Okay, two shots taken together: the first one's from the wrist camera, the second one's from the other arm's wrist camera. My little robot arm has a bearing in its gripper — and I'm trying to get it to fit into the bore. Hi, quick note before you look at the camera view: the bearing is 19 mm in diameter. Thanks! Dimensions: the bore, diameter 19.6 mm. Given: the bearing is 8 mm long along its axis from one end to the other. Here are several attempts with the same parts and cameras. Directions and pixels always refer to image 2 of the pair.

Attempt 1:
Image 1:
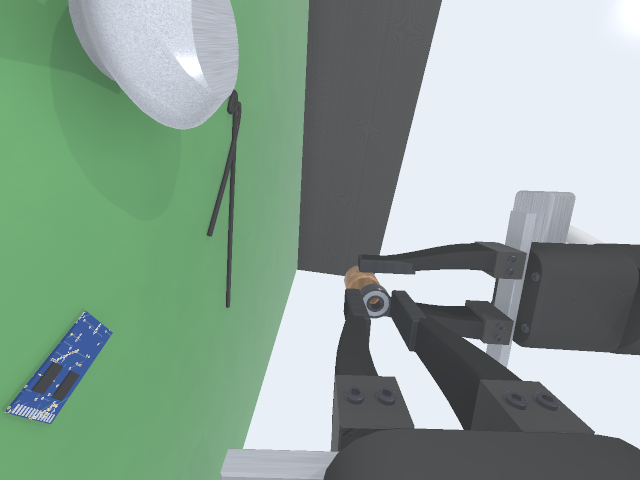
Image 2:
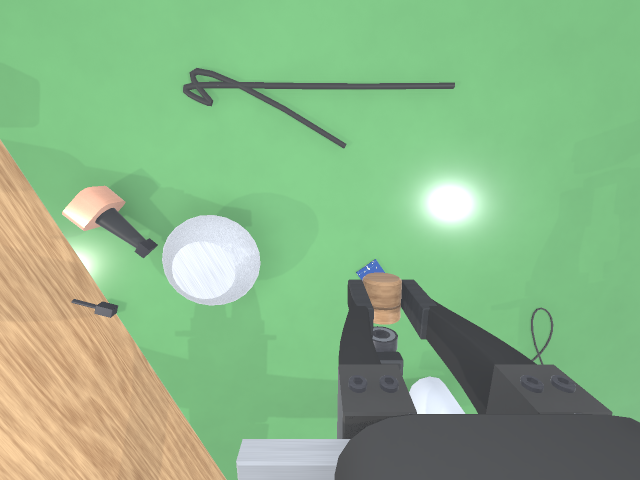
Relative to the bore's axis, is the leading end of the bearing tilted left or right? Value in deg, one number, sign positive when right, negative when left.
0
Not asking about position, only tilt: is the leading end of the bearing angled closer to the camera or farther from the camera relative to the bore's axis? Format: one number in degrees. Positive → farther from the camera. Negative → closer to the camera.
0
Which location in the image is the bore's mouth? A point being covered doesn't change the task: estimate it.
(380, 316)
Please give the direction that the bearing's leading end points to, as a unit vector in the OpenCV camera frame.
[0.00, -0.99, -0.17]

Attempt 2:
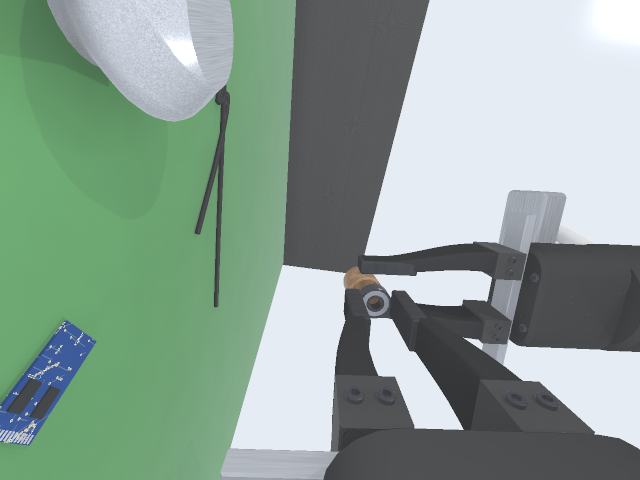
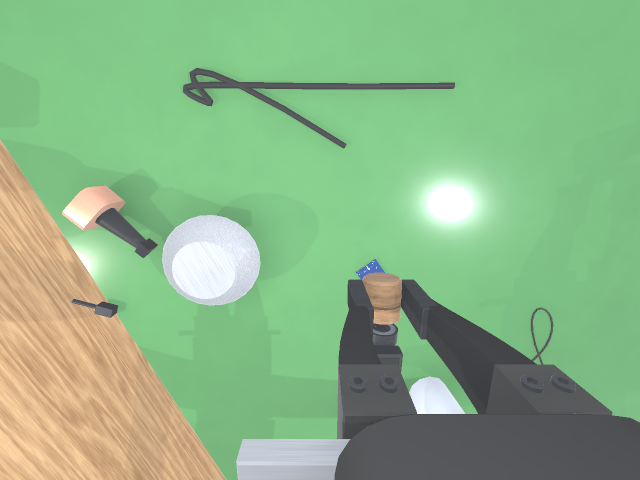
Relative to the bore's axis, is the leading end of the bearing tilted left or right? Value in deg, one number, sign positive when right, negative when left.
2
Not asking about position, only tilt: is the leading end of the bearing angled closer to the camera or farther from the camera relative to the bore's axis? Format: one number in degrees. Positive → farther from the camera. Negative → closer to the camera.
-3
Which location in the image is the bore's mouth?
(380, 316)
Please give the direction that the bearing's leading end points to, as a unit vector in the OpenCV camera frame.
[0.02, -0.97, -0.23]

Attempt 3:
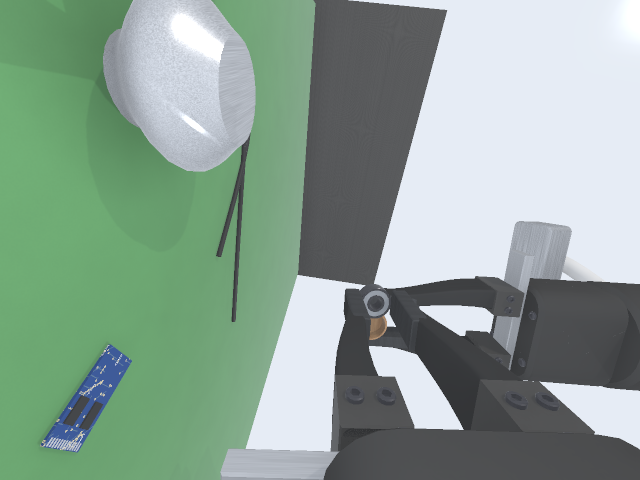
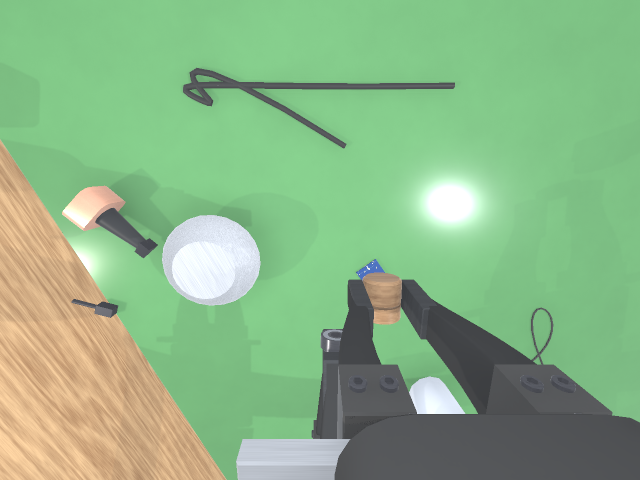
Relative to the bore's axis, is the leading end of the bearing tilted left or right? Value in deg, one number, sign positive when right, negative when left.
1
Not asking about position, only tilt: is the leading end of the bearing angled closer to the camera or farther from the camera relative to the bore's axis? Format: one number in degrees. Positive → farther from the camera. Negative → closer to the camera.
6
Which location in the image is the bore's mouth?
(380, 316)
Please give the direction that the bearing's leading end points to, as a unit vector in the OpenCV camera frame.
[0.04, -1.00, -0.06]
